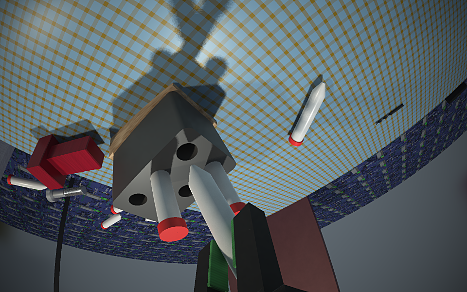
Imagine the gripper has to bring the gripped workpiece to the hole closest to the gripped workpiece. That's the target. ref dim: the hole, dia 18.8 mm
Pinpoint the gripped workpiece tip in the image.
(192, 166)
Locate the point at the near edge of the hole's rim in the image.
(184, 143)
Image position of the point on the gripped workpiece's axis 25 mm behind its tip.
(204, 189)
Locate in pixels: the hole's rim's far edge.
(189, 159)
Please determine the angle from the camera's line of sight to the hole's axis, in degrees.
41°
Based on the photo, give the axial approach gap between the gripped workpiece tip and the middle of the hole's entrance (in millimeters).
18.7 mm
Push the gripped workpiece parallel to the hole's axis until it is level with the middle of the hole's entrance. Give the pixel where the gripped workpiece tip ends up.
(187, 151)
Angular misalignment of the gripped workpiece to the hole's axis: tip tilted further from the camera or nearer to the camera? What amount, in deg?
0°
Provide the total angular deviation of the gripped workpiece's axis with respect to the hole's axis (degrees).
4°
